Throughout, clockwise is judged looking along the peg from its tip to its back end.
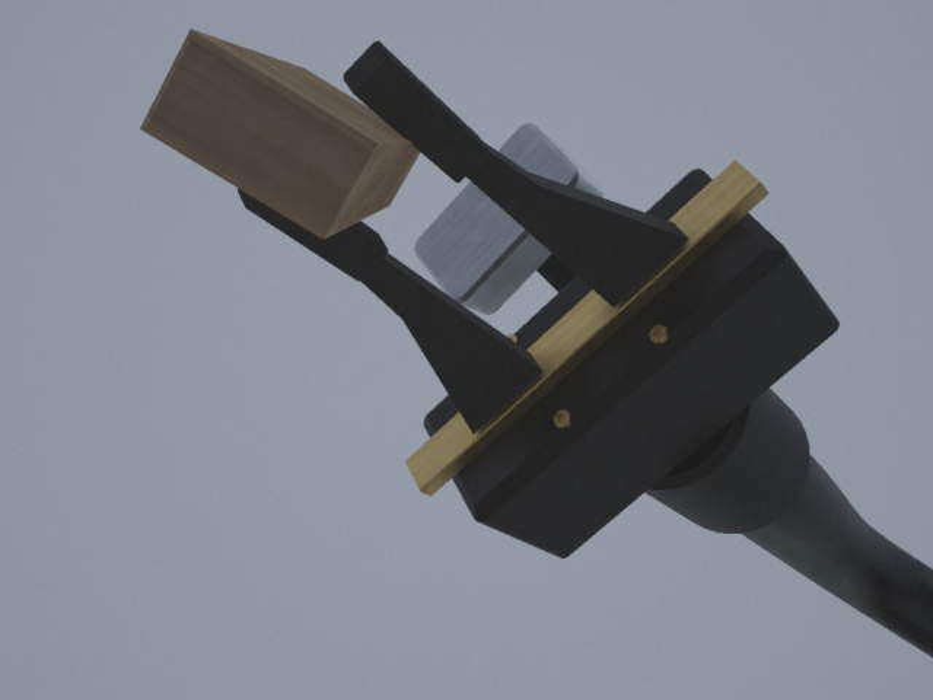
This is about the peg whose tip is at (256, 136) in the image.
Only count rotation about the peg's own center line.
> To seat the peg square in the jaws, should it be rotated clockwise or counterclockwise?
clockwise
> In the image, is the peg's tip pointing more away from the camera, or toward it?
toward
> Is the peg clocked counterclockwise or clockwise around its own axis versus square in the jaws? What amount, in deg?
14.8° counterclockwise
